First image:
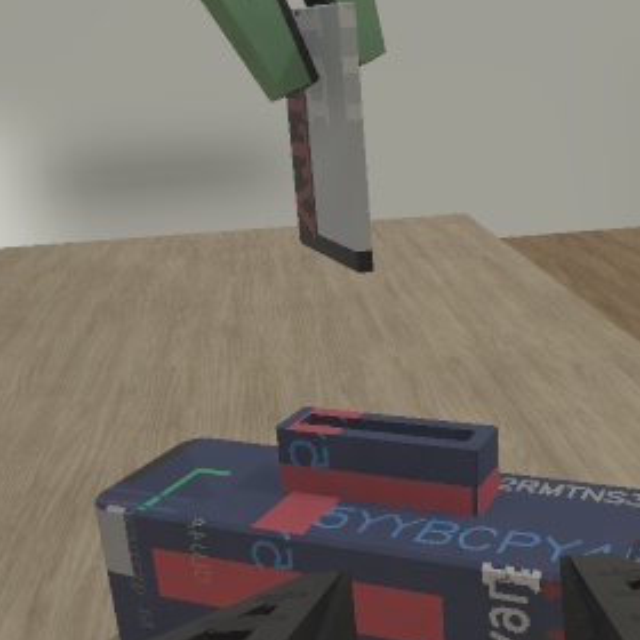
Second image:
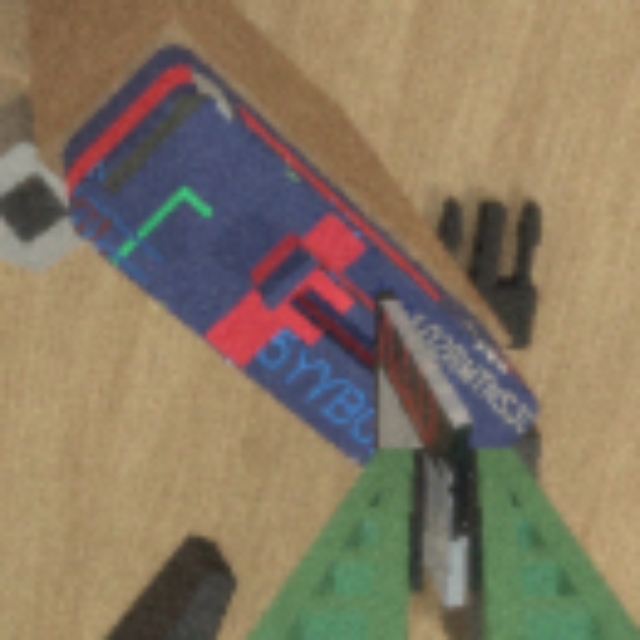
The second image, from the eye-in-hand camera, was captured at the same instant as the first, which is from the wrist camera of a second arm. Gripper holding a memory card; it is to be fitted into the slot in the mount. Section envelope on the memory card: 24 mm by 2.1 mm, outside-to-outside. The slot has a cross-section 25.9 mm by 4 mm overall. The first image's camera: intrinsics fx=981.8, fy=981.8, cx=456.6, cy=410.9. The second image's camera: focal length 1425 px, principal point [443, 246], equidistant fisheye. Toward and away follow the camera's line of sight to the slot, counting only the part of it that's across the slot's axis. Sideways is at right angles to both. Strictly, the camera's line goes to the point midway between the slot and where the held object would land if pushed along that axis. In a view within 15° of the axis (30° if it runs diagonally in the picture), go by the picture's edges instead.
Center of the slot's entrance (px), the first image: [385, 427]
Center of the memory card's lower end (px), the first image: [334, 256]
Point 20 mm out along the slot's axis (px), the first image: [375, 288]
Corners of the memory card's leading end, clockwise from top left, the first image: [300, 244], [313, 242], [373, 271], [358, 273]
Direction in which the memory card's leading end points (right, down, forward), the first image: [0.04, 0.93, 0.36]
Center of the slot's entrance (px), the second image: [358, 346]
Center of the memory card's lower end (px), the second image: [382, 376]
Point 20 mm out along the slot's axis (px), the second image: [395, 416]
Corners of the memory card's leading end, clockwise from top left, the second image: [374, 291], [391, 289], [389, 456], [373, 458]
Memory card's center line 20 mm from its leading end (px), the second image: [427, 460]
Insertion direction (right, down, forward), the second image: [-0.29, -0.40, 0.87]
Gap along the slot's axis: 23.2 mm
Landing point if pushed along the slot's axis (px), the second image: [340, 297]
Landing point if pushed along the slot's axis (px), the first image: [347, 413]

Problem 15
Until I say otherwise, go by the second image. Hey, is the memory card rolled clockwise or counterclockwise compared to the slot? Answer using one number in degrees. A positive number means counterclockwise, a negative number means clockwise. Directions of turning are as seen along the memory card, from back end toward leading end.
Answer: -43

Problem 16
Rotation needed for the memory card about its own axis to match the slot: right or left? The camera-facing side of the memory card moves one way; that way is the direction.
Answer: Left

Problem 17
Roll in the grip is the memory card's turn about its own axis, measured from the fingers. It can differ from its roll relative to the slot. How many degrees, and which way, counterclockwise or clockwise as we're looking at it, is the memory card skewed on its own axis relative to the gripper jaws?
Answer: 2 degrees clockwise

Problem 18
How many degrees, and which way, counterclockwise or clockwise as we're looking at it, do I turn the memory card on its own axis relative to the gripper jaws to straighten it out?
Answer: 2 degrees counterclockwise

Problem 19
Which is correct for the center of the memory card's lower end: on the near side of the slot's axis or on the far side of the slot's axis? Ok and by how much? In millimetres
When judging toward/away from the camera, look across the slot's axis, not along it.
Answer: 8.4 mm to the near side

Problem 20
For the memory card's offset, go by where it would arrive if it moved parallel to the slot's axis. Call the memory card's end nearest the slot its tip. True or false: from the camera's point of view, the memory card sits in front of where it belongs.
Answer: True
